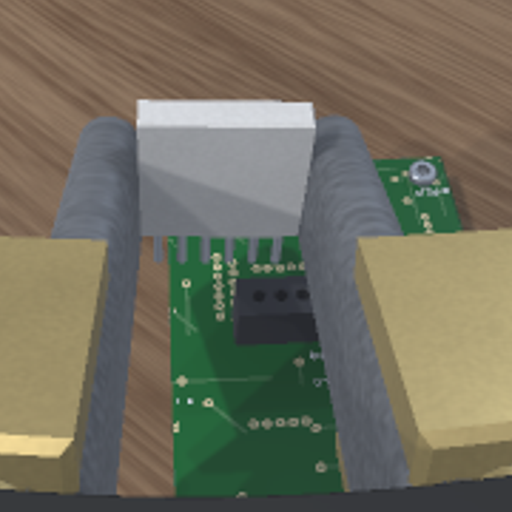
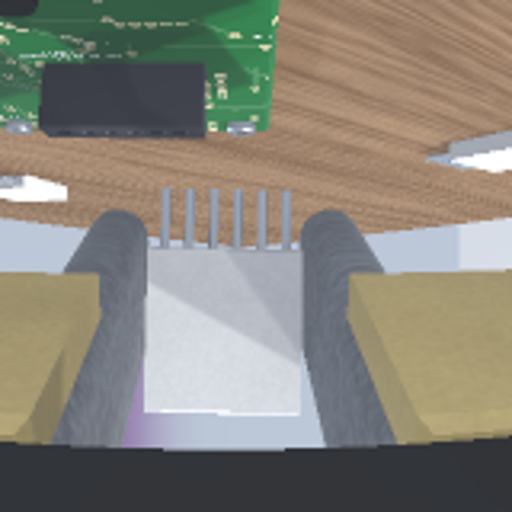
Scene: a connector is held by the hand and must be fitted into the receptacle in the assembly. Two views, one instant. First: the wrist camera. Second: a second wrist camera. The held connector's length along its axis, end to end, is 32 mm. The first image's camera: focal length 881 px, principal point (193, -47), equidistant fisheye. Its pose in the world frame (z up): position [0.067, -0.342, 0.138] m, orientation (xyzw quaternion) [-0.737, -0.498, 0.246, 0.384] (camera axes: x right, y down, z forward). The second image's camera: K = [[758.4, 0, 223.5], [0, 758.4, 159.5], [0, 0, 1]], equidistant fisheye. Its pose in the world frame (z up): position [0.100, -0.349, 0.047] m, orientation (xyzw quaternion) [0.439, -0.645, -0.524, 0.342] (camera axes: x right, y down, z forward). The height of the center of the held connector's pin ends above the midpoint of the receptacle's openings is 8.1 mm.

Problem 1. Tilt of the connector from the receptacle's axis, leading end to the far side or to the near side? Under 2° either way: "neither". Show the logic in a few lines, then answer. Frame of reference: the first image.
If it were straight, the connector would be seen about 34° from end-on
It's seen about 34° from end-on
Its back end leans 34 - 34 = 0°
Answer: neither

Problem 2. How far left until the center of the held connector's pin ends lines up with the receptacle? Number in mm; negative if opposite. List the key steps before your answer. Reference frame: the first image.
Leading end at (216, 259), receptacle at (314, 293)
Gap along the axis ≈ 8.1 mm
Pushed straight in, it lands at (214, 288)
Its miss has a component of 99.2 px left
Scale that way ≈ 6.37 px/mm
Offset = 99.2 / 6.37 = 15.6 mm
Answer: -15.6
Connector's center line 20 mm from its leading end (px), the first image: (222, 176)
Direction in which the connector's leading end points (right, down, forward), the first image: [-0.02, 0.81, 0.58]
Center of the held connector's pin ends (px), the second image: (226, 189)
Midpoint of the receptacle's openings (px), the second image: (122, 132)
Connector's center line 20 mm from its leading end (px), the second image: (223, 327)
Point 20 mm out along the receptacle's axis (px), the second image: (116, 267)
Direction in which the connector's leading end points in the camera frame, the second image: [0.02, -0.98, 0.22]
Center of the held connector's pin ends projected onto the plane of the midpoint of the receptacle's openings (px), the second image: (227, 136)

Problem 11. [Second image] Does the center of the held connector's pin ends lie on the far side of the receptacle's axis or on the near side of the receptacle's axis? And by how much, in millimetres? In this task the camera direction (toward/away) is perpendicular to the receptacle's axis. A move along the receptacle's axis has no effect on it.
0.1 mm to the far side
